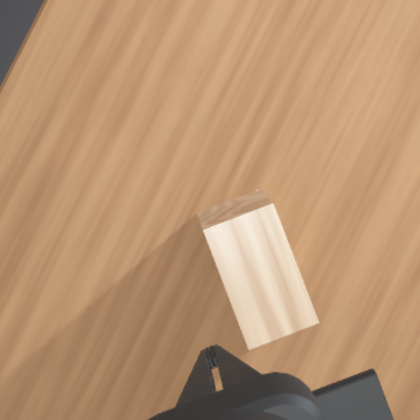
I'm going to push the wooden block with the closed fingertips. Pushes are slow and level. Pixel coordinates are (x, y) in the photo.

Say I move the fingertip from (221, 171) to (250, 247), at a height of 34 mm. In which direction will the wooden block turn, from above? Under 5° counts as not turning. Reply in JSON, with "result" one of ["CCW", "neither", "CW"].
{"result": "neither"}
